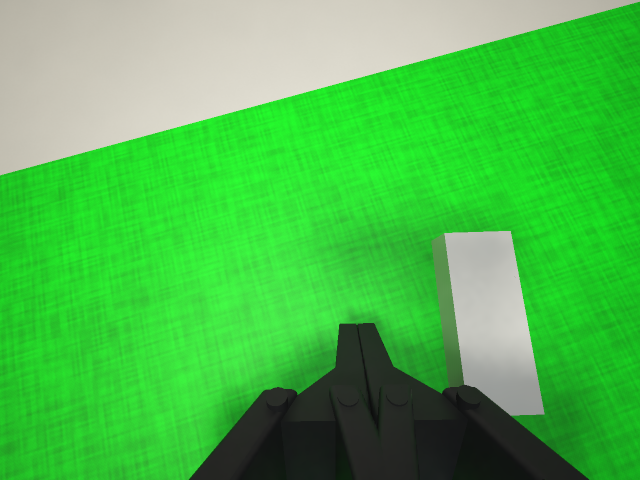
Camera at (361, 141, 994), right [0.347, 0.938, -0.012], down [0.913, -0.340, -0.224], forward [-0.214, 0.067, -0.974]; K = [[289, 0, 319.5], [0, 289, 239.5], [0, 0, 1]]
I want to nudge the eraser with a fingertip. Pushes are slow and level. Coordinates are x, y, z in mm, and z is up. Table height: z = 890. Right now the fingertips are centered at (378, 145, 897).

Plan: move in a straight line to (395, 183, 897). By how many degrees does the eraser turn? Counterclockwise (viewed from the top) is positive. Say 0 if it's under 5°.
39
